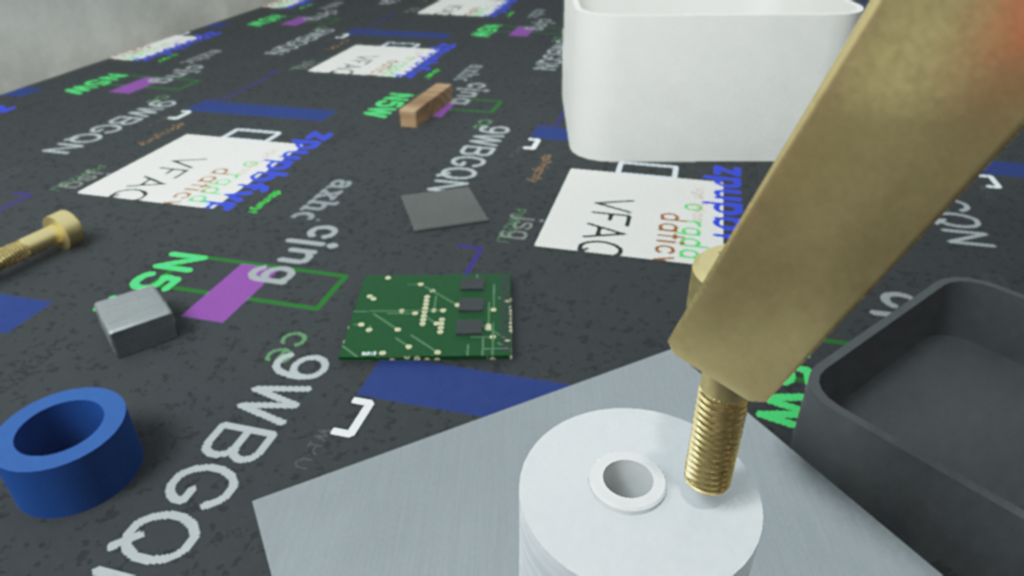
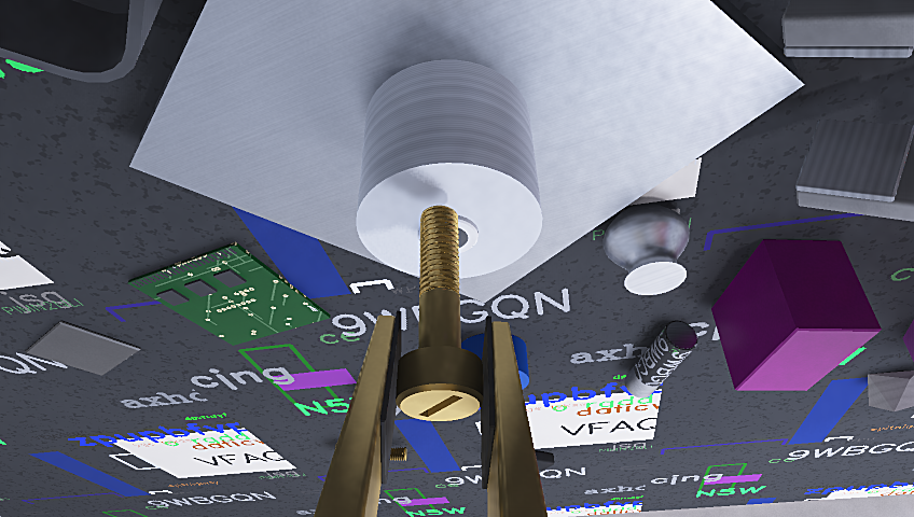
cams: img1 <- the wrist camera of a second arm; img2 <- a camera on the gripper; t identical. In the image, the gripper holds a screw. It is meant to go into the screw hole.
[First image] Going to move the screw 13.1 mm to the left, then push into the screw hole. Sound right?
Yes. It's already straight, so go ahead.
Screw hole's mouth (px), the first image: (628, 478)
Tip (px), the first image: (706, 479)
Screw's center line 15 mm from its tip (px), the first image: (720, 412)
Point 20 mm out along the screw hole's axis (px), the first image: (637, 392)
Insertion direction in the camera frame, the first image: [0.01, 0.85, 0.53]
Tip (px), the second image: (439, 216)
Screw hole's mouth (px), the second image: (448, 238)
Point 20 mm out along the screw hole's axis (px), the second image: (449, 313)
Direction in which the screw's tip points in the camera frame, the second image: [-0.02, -0.82, 0.58]
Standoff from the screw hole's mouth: 4.0 mm
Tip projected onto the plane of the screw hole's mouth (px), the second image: (439, 201)
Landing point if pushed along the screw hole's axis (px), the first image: (703, 495)
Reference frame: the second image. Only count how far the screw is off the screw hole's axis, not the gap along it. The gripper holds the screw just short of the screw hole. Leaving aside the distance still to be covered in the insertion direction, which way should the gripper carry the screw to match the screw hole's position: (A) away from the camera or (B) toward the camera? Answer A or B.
A
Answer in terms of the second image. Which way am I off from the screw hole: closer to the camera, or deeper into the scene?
Closer to the camera.
